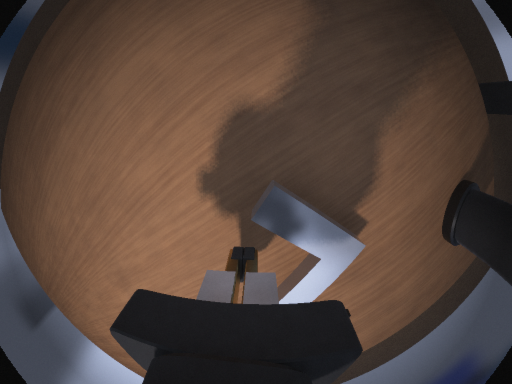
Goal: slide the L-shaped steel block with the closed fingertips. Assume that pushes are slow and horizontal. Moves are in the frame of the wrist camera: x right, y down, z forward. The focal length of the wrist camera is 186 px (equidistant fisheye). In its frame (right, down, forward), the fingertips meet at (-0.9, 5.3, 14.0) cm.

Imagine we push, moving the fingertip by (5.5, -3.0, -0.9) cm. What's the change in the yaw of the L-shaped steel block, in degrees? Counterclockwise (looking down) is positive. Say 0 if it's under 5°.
-35

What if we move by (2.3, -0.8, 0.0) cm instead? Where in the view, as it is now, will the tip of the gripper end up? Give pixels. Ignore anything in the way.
(274, 249)
